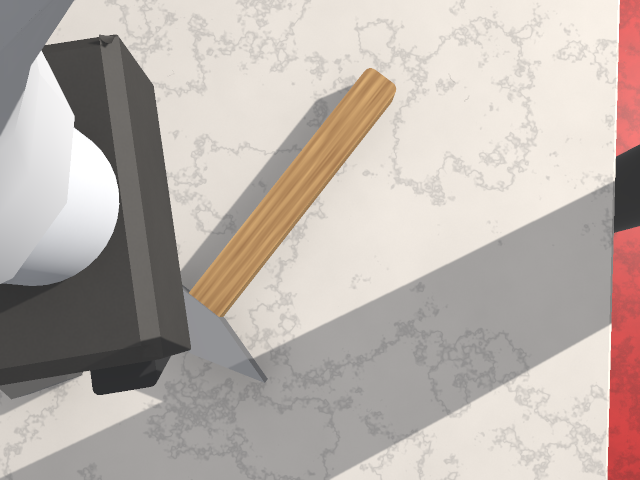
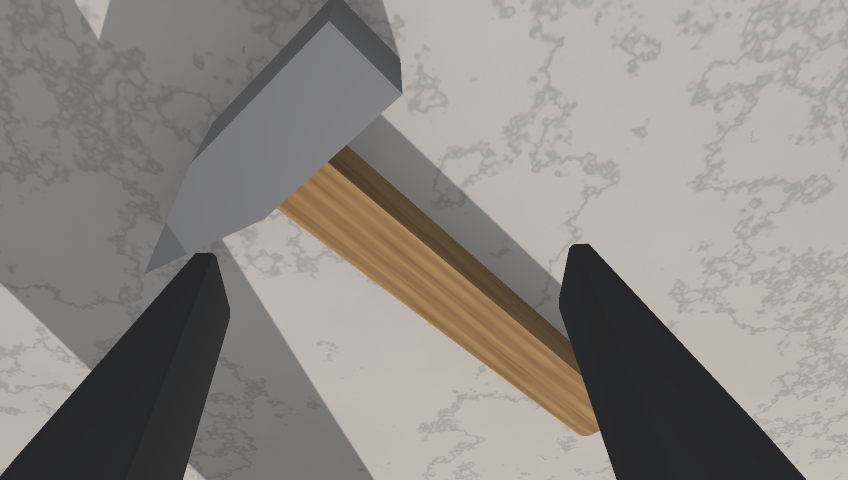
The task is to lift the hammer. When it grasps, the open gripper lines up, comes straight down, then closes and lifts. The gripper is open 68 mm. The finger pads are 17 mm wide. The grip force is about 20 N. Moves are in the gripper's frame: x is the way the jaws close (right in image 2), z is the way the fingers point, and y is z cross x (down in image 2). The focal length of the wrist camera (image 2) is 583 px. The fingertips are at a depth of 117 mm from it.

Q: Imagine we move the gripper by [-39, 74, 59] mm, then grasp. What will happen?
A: The fingers miss it, and close on air.
